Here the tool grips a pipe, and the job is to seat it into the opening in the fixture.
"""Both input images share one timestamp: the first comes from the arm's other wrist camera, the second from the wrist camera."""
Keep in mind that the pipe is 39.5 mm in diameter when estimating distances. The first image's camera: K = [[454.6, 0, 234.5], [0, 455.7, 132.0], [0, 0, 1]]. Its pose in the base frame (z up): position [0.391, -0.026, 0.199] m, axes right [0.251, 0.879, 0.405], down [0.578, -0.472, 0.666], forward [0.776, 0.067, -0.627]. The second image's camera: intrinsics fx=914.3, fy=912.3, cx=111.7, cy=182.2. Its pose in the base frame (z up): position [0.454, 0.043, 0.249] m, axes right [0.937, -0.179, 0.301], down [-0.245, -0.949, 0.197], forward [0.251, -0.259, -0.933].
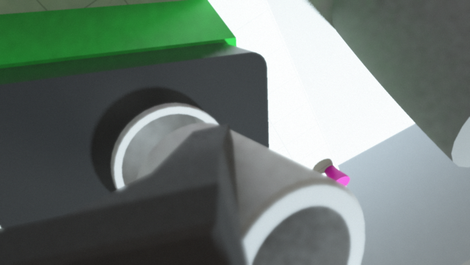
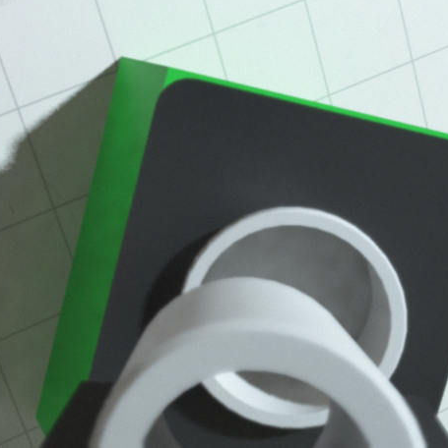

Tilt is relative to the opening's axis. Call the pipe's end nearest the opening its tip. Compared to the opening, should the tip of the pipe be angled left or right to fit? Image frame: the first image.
Right.

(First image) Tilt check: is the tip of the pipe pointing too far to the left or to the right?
left

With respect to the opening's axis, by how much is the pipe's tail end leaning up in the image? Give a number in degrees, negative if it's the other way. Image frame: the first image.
1

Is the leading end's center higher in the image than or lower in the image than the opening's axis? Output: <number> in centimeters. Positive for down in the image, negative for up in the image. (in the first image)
-0.9

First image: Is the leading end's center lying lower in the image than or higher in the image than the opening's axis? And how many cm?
higher, 0.9 cm

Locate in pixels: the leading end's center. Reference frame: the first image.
[197, 186]

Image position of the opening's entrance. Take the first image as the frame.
[174, 164]

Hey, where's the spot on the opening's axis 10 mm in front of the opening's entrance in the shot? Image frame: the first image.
[183, 174]

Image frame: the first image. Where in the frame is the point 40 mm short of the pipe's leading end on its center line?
[275, 247]

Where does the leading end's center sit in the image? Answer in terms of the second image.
[244, 394]

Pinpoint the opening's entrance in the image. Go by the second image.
[291, 320]

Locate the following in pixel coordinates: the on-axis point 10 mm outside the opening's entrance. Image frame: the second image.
[294, 333]

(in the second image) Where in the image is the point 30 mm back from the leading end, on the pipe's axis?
[250, 445]

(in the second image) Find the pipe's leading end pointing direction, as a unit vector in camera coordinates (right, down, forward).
[0.12, 0.00, 0.99]

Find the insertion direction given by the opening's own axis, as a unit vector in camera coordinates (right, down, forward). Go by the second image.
[0.13, -0.10, 0.99]

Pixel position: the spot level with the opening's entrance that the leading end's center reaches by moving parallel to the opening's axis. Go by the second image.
[241, 332]

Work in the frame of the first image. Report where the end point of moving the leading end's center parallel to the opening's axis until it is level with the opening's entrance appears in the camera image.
[159, 144]

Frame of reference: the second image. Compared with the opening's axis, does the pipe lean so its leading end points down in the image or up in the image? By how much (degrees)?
down, 6°

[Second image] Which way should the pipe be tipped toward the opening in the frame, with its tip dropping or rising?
rising
